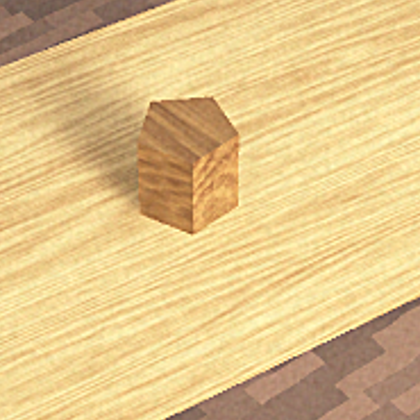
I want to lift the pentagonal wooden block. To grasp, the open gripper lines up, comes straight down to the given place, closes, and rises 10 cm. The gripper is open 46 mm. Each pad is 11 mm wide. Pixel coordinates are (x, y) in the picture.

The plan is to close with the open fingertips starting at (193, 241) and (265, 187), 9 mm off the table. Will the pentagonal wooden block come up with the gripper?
No
